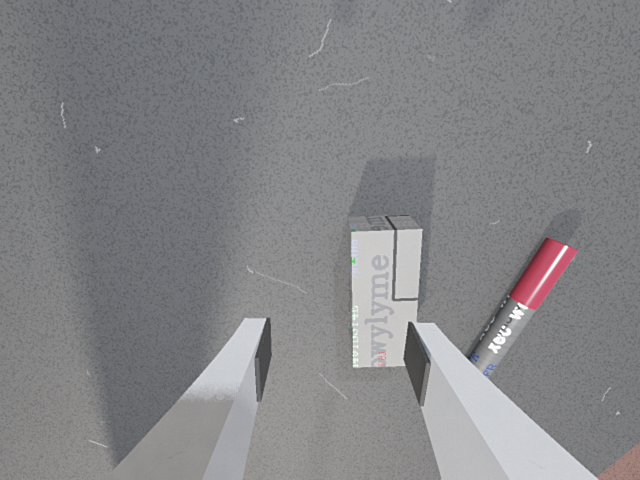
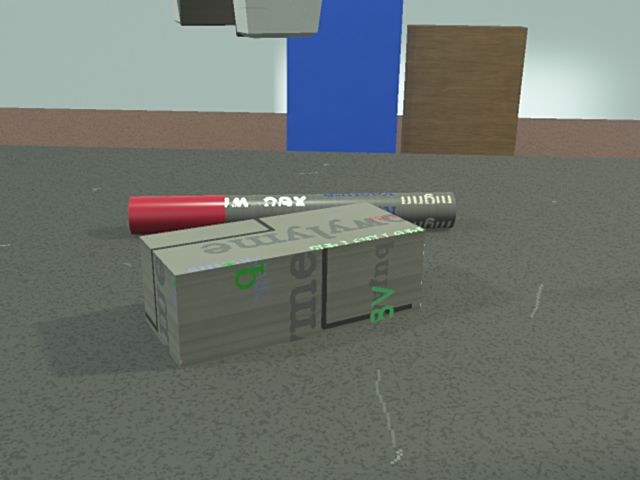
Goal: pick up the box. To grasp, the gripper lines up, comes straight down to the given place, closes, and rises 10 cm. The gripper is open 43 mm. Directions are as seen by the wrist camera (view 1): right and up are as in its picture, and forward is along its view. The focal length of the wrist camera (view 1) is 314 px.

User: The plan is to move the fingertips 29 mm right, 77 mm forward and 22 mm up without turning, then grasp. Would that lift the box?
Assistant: Yes

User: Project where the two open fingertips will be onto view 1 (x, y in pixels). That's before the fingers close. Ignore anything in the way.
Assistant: [343, 255] and [419, 257]

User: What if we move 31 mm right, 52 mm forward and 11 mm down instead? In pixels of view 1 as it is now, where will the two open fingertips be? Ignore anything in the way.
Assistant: [351, 325] and [439, 328]

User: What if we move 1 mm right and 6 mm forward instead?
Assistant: [278, 331] and [404, 334]

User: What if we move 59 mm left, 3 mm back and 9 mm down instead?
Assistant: [81, 368] and [219, 371]
